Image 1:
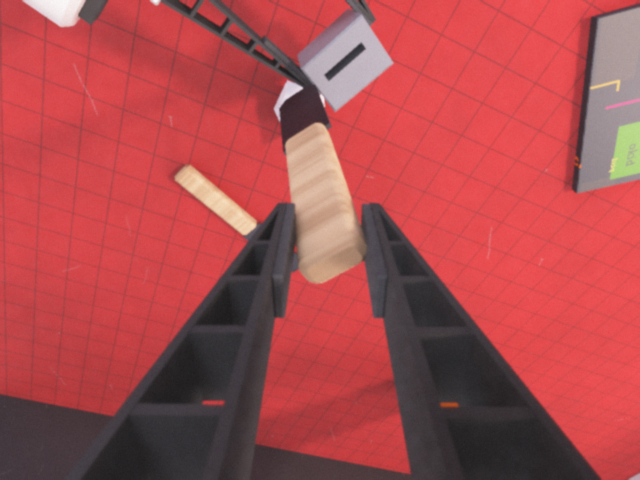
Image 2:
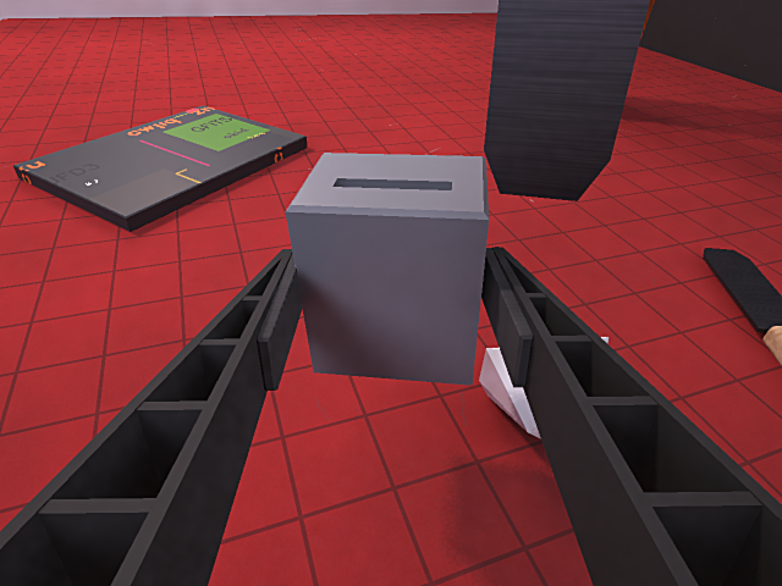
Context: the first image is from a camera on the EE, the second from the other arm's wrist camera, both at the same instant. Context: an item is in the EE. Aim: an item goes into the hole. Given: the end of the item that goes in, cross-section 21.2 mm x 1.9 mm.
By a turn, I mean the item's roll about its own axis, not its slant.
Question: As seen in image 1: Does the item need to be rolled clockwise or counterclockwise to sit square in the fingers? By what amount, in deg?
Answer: Clockwise, 31°
